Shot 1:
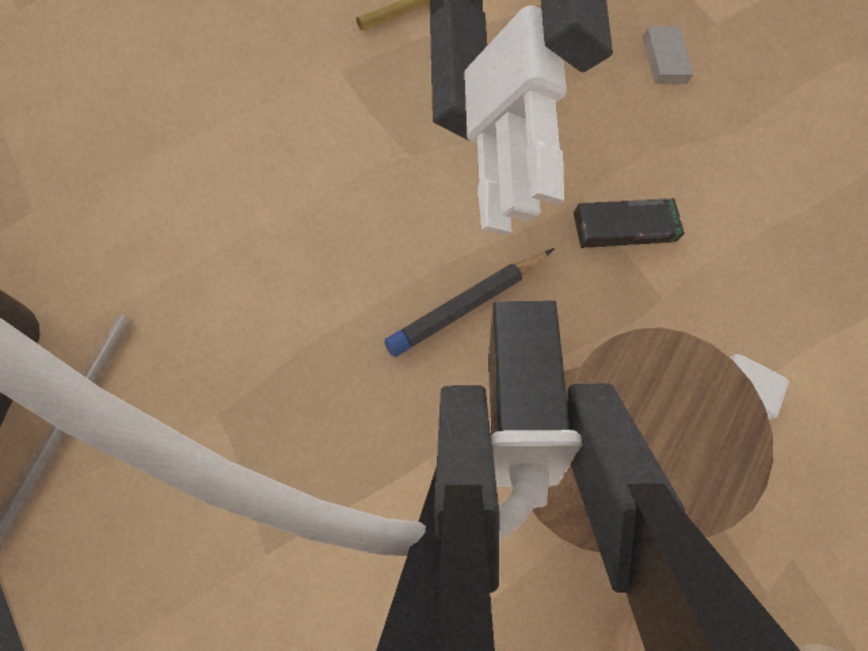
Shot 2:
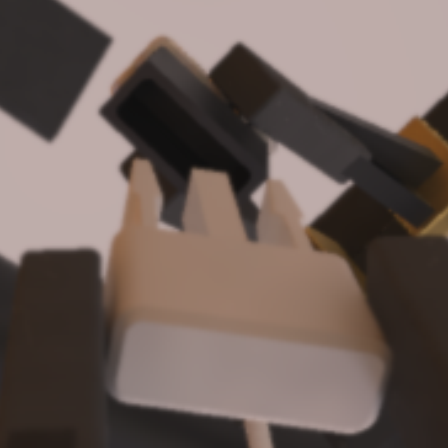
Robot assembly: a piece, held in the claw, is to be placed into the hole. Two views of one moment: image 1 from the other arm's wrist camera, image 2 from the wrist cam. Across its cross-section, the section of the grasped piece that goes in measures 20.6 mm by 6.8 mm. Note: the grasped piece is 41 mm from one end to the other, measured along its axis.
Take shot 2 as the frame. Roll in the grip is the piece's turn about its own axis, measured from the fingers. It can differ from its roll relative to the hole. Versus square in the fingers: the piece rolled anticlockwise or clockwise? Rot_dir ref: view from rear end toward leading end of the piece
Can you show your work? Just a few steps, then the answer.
Across its leading end, its midline runs from (129, 184) to (277, 206)
Square in the fingers, that would run from (128, 198) to (279, 192)
So it's rolled about 11° clockwise
Answer: clockwise
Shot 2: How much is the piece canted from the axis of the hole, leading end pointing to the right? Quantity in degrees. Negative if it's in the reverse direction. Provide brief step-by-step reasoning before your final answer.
Leading end at (203, 195)
30 mm back along its center line: (233, 314)
If it were straight, that would be at (186, 266)
The difference has a component of 48.2 px to the right
At about 10.47 px/mm, that's 48.2 / 10.47 = 4.6 mm
Its rear end leans asin(4.6 / 30) = 9° that way, so its leading end points to the left
Answer: -9
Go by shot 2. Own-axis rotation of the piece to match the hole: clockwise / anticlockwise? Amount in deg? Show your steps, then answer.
Across its leading end, its midline runs from (129, 184) to (277, 206)
Matched to the hole, that would run from (148, 148) to (257, 241)
So it's rolled about 33° anticlockwise
Answer: clockwise, 33 deg
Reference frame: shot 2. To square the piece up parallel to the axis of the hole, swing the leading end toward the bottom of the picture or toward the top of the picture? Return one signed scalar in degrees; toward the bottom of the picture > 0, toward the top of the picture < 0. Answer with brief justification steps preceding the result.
Leading end at (203, 195)
30 mm back along its center line: (233, 314)
If it were straight, that would be at (186, 266)
The difference has a component of 48.8 px toward the bottom of the picture
At about 9.96 px/mm, that's 48.8 / 9.96 = 4.9 mm
Its rear end leans asin(4.9 / 30) = 9° that way, so its leading end points toward the top of the picture
Answer: +9
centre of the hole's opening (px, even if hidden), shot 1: (519, 333)
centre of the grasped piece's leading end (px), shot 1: (520, 215)
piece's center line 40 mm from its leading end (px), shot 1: (509, 49)
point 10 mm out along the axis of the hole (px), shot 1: (515, 288)
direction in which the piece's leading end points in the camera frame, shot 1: [0.02, 0.97, -0.26]
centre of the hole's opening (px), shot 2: (183, 143)
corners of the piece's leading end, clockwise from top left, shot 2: (133, 158), (283, 180), (272, 231), (124, 209)
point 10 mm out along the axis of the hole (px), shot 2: (177, 156)
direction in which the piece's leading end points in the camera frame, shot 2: [0.02, -0.34, 0.94]
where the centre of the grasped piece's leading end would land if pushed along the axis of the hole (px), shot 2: (213, 157)
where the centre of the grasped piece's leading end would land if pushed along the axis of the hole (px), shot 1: (529, 322)
